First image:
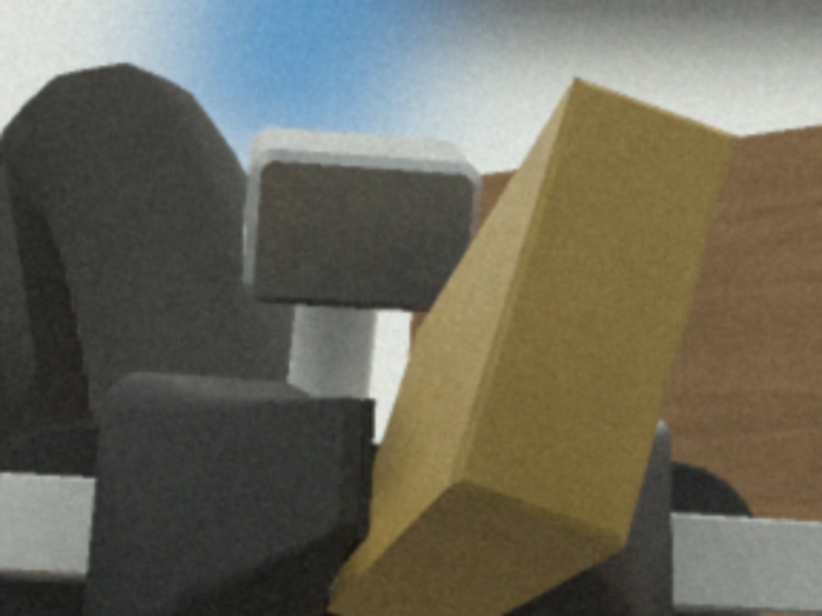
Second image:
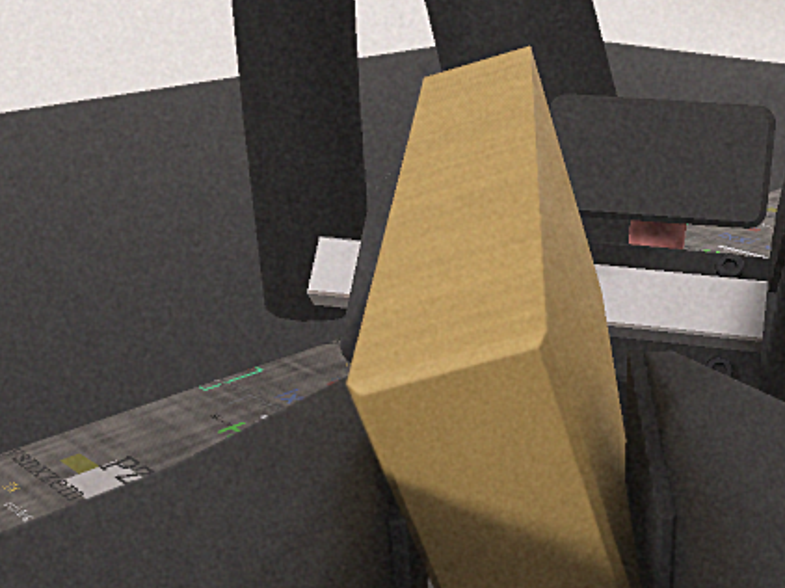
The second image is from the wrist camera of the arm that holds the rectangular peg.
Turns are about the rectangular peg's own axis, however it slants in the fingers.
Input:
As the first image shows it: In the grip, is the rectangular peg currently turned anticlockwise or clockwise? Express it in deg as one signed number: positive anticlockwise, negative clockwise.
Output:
-15

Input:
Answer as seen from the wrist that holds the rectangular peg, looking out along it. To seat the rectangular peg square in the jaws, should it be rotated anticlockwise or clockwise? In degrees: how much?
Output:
Clockwise, 15°

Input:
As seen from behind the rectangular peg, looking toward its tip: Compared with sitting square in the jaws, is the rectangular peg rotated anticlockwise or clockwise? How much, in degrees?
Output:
Anticlockwise, 15°
